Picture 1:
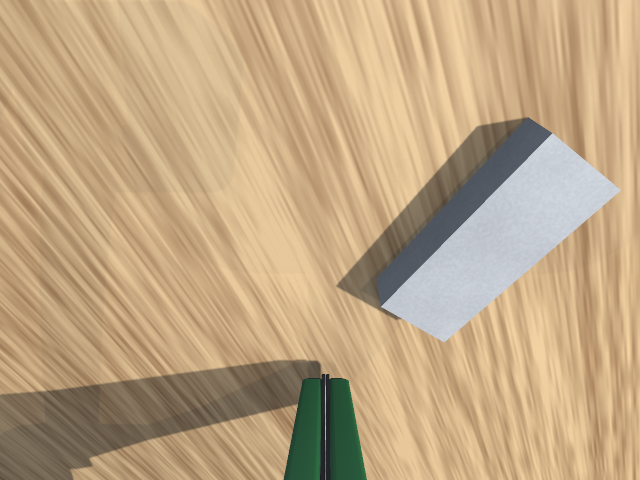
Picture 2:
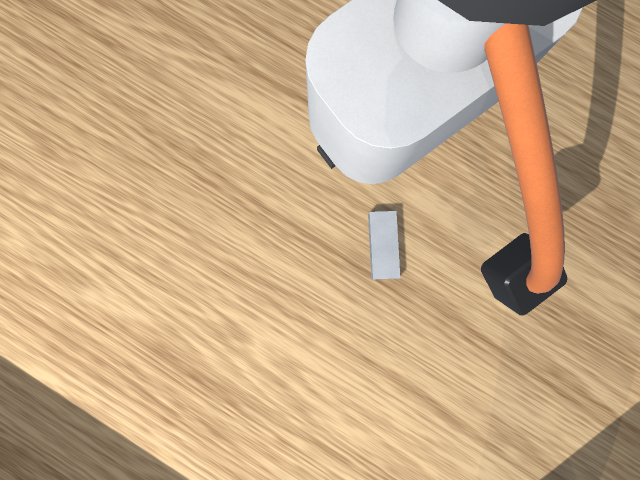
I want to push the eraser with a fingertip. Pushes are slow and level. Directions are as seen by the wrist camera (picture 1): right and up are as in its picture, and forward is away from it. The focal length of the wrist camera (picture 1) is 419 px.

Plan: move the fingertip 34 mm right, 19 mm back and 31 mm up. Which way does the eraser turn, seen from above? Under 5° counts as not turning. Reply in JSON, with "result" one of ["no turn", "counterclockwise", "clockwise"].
{"result": "counterclockwise"}
